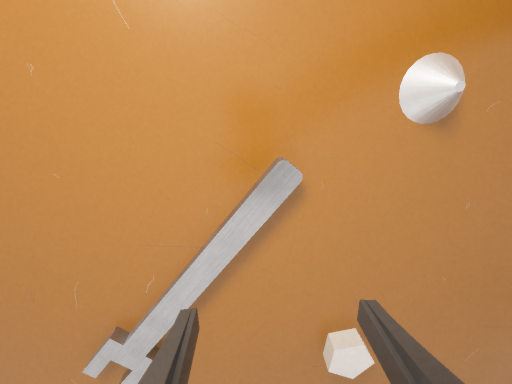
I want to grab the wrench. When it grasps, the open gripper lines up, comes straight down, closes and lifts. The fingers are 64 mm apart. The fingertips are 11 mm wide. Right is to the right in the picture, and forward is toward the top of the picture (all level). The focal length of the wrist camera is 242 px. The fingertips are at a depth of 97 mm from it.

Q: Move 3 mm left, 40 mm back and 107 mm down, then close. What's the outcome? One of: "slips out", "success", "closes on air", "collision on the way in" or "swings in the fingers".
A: collision on the way in
